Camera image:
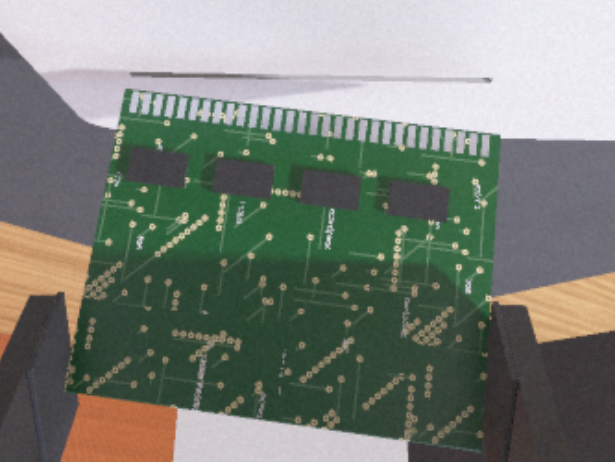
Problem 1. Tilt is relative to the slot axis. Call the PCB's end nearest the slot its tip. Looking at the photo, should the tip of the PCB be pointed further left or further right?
It should be pointed further left.
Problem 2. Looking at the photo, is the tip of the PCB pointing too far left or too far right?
It's pointing too far right.
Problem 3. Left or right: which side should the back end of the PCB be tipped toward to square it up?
Right
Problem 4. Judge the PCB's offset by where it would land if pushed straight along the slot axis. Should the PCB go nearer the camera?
No
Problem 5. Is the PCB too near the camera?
Yes
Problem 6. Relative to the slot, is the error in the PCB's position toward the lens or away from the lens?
Toward the lens
